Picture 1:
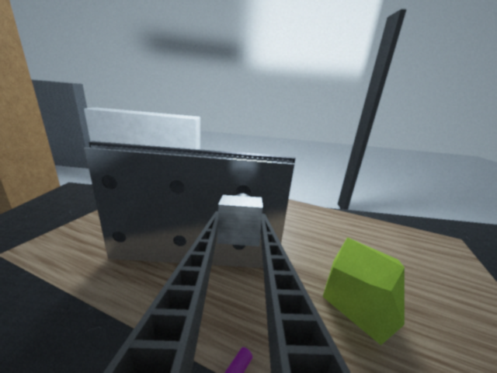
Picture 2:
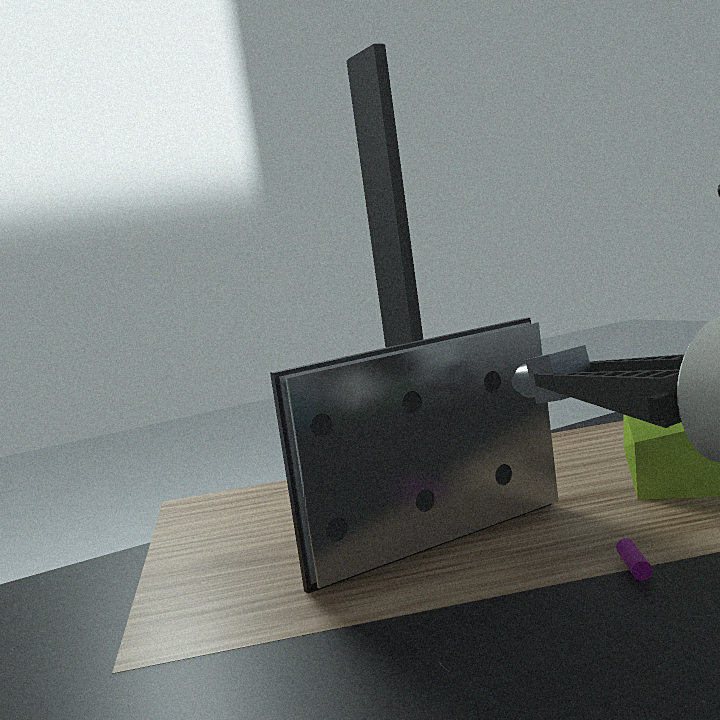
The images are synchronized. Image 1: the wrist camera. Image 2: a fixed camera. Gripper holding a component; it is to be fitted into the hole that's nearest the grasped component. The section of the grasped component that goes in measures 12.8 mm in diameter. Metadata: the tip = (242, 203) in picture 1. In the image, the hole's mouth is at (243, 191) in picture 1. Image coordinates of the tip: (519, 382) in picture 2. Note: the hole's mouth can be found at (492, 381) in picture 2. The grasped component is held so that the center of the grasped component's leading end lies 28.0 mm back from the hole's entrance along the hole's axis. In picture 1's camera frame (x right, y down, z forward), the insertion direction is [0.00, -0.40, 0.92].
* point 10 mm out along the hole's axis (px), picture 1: (243, 196)
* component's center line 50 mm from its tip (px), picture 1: (239, 223)
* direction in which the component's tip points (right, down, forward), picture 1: [0.02, -0.21, 0.98]
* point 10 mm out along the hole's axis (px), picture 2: (501, 382)
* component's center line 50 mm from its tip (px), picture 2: (568, 373)
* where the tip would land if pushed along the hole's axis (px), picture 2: (492, 379)
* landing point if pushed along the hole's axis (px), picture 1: (243, 190)
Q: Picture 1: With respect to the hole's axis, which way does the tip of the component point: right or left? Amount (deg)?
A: right, 2 deg
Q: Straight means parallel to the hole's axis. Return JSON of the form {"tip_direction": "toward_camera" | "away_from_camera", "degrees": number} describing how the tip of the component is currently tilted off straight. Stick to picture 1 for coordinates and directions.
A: {"tip_direction": "away_from_camera", "degrees": 11}
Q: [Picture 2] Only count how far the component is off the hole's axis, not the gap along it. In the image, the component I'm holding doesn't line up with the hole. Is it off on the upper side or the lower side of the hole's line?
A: upper
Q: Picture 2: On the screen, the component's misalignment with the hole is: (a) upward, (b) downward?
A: (a) upward
